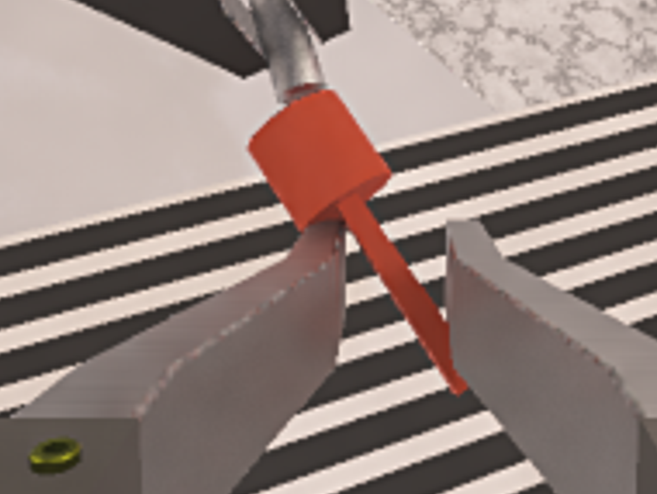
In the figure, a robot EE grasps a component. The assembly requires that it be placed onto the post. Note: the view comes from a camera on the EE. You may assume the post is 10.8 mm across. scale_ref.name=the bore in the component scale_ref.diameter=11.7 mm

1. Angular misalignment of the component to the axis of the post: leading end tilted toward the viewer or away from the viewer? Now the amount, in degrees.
0°
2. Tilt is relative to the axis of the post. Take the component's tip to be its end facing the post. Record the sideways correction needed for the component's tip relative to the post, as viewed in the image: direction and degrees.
Right, 16°
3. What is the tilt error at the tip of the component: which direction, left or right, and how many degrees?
Left, 16°
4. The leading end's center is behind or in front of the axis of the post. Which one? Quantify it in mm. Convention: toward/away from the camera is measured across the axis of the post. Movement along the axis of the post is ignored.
in front, 2 mm
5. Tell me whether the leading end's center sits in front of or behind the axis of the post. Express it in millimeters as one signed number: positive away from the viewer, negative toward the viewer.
-2
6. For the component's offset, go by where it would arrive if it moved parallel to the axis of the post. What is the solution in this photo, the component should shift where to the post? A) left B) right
B
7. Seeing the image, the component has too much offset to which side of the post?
The left
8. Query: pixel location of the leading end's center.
(292, 121)
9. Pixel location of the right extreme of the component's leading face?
(337, 94)
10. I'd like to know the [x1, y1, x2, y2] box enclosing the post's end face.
[283, 89, 323, 106]
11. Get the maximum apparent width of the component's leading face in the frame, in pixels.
106 px
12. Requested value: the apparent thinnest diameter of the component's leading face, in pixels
31 px
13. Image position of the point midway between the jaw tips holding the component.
(395, 267)
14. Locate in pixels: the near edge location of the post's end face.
(301, 91)
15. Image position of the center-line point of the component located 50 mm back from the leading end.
(430, 327)
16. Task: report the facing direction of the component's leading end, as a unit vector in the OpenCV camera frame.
[-0.56, -0.80, 0.21]
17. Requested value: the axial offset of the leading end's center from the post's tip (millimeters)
5 mm
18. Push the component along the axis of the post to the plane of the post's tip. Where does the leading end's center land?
(286, 99)
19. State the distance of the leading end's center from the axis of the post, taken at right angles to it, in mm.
4 mm
